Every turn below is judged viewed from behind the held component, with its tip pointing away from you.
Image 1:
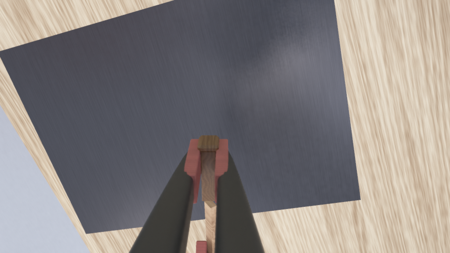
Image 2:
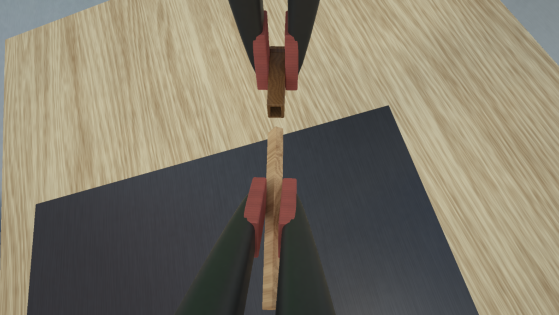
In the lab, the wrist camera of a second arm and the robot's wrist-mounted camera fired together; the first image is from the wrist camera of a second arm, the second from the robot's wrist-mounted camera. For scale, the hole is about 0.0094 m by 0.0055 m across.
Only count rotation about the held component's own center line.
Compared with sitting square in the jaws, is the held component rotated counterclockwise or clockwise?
Clockwise
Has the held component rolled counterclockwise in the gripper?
No
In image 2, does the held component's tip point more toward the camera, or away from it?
Away
